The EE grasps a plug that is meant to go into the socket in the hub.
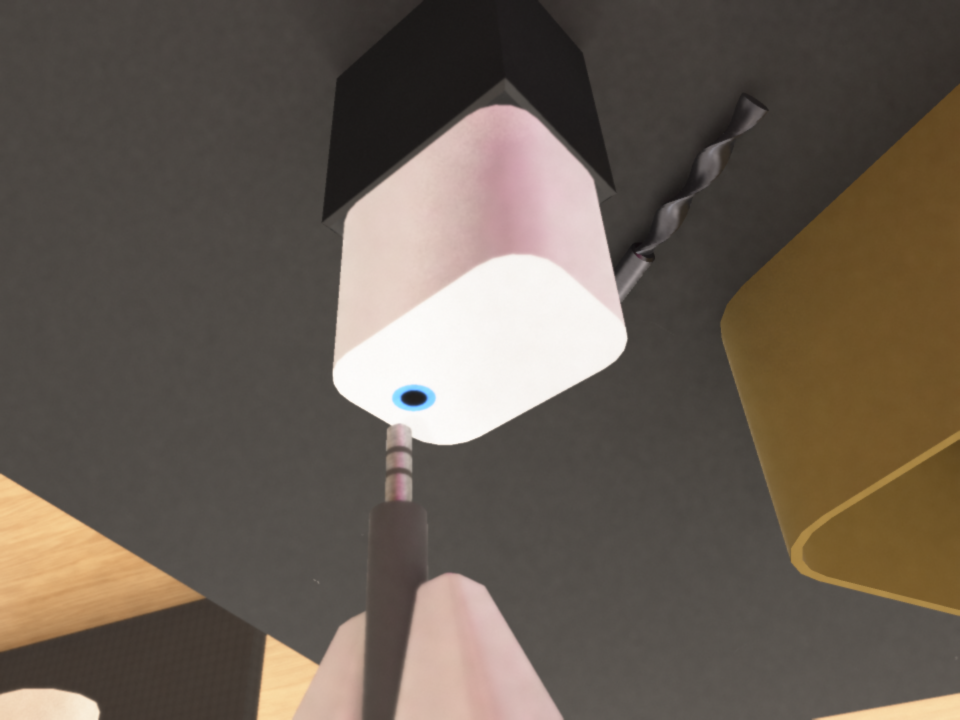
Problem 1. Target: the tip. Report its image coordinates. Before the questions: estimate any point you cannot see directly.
[399, 428]
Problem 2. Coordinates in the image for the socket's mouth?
[413, 398]
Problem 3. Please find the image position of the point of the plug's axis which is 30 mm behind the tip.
[396, 633]
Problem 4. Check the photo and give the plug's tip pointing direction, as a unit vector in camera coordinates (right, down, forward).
[-0.06, -0.76, 0.64]
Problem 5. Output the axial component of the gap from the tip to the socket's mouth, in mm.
6.8 mm
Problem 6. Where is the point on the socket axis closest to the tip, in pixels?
[413, 435]
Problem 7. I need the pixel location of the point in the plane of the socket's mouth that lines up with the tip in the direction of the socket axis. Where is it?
[399, 390]
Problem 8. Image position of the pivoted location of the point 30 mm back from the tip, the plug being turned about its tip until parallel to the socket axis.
[396, 633]
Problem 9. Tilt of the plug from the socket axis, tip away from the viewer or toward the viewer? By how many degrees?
0°
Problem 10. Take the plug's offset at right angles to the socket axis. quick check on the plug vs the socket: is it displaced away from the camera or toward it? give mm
toward the camera, 1.8 mm
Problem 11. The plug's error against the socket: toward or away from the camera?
Toward
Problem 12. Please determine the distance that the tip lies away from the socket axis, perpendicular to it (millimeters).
2.8 mm
